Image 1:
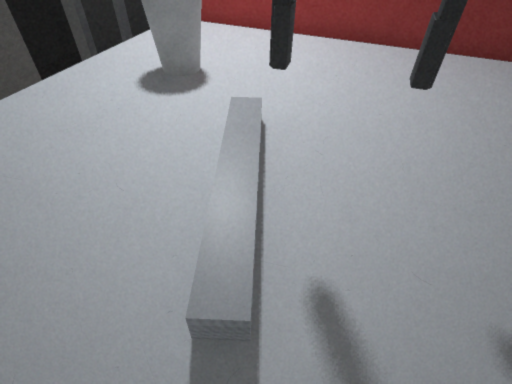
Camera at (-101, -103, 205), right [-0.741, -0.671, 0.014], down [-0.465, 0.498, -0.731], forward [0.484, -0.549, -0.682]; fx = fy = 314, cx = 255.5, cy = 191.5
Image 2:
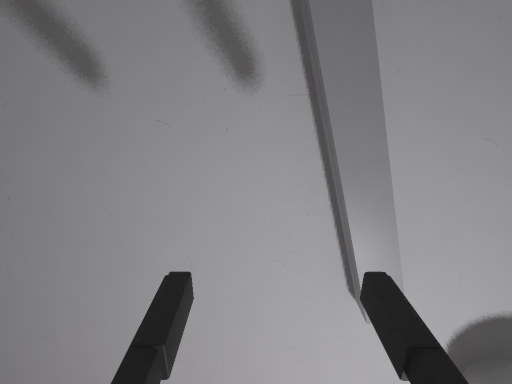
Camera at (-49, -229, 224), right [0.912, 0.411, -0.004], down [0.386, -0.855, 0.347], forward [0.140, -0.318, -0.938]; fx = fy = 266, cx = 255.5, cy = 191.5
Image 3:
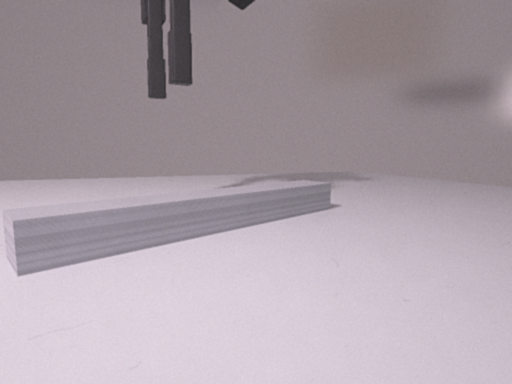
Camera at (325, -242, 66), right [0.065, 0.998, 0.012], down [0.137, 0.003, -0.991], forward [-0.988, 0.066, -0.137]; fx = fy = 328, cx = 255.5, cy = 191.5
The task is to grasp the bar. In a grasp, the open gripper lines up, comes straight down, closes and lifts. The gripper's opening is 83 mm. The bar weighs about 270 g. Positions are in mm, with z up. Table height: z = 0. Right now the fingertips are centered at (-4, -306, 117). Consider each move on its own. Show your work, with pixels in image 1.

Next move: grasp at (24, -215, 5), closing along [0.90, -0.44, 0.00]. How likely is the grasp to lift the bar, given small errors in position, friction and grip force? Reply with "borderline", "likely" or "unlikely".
Open fingertips: (216, 198) and (248, 272)
Their height above the table: 5 mm
Way in: a finger hits the bar at (239, 257).
Answer: unlikely

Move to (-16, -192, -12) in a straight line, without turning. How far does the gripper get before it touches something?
Path of the gripper's tip: (346, 74) to (247, 291)
Height above the table: 117 mm to -12 mm
After 119 mm, a finger hits the bar at (227, 207).
Answer: About 119 mm

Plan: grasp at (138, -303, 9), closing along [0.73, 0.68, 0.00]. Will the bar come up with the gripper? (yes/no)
Open fingertips: (179, 133) and (252, 133)
Their height above the table: 9 mm
Way in: a finger hits the bar at (252, 121).
Answer: no
